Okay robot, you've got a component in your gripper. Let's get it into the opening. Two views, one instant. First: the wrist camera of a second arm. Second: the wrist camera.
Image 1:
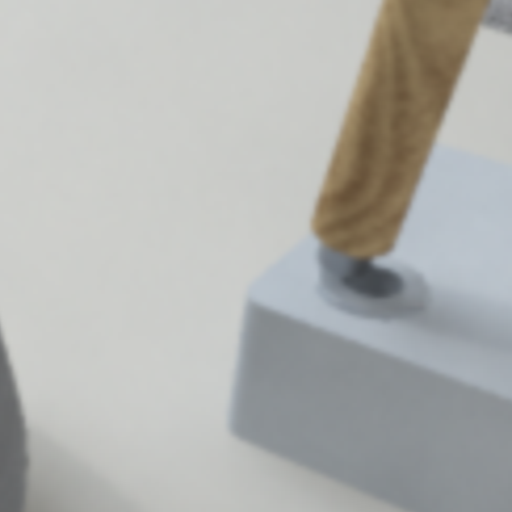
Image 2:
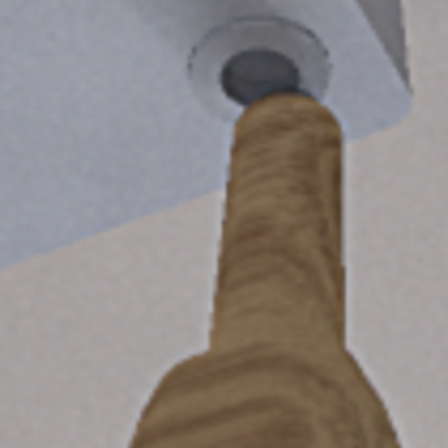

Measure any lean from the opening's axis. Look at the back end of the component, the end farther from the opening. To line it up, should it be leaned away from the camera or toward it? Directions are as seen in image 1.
Away
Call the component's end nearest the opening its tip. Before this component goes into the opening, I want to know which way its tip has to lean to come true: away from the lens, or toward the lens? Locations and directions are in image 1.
Toward the lens
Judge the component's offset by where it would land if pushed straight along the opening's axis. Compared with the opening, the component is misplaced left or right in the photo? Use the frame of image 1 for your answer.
Left
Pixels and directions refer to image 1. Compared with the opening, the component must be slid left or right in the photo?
Right
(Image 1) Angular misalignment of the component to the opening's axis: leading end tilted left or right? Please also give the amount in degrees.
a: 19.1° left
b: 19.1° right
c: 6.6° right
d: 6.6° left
d
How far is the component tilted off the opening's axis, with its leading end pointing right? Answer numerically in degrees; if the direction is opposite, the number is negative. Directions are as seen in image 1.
-6.6
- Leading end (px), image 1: (342, 262)
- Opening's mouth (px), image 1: (373, 280)
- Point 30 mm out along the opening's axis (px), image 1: (416, 92)
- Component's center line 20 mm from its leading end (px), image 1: (383, 147)
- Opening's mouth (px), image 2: (260, 79)
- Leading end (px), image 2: (289, 114)
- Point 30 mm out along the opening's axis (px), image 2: (255, 264)
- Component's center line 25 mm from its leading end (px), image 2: (282, 245)
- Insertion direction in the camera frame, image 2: [0.02, -0.69, 0.73]
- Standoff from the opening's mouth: 2.1 mm
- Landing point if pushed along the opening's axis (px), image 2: (289, 102)
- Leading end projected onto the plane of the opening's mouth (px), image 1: (339, 274)
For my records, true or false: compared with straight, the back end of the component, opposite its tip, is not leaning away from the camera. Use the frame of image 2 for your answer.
True
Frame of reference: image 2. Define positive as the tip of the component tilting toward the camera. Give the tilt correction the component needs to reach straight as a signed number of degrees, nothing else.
7.7
